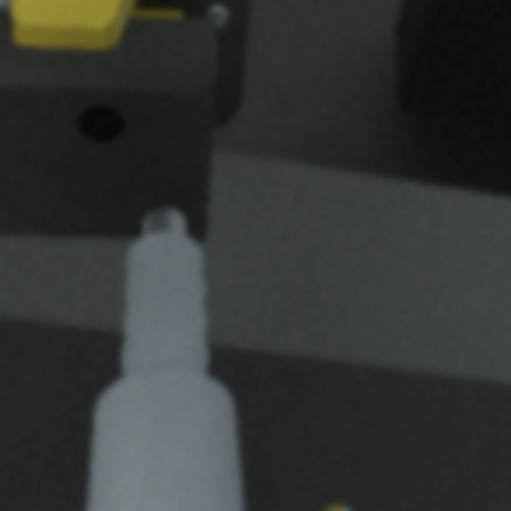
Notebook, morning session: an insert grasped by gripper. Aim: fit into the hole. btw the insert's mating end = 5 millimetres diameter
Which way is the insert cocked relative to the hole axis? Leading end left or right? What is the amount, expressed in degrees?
2 degrees left
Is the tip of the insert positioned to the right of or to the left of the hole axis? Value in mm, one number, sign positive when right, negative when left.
8.9
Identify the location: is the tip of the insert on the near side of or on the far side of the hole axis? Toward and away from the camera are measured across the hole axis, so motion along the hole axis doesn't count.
far side
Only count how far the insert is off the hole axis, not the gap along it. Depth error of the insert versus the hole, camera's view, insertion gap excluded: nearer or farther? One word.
farther
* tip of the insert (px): (164, 224)
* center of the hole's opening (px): (100, 125)
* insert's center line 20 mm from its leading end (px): (165, 352)
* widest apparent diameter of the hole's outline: 46 px
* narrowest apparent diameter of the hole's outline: 38 px
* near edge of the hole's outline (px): (102, 106)
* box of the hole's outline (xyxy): [77, 106, 123, 144]
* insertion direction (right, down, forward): [-0.02, -0.55, 0.84]
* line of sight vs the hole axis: 34 degrees
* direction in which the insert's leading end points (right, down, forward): [-0.06, -0.55, 0.83]
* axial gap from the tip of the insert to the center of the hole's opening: 8.9 mm
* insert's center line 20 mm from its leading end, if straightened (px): (158, 352)
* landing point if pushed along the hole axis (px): (166, 179)
